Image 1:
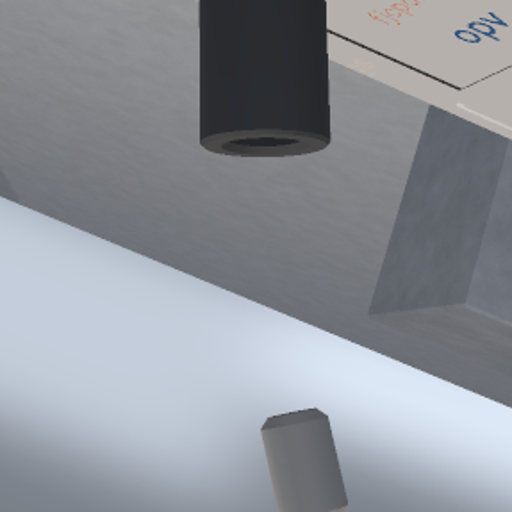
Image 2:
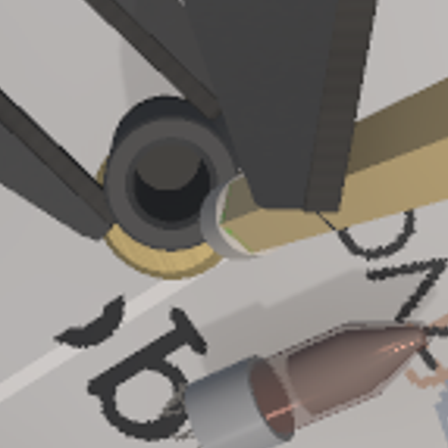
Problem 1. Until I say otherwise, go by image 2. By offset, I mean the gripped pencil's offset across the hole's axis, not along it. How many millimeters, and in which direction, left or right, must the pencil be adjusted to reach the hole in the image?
5.6 mm, left
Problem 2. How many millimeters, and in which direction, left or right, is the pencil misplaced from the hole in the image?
5.6 mm, right
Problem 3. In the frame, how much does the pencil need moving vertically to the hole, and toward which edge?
1.3 mm, toward the top edge
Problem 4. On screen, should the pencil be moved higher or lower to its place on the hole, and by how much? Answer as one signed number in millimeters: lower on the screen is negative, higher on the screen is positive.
+1.3 mm
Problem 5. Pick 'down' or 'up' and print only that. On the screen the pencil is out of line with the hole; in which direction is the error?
down
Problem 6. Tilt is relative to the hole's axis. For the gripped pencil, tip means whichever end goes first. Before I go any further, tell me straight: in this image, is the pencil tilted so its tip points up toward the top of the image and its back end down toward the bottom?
No
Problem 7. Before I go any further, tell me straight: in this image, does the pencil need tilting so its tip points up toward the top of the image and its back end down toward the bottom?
Yes
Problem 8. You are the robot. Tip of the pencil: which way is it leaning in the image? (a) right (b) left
b
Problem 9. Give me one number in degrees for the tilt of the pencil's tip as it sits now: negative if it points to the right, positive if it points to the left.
+8°
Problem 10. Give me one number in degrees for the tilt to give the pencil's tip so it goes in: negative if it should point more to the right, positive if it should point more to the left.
-8°
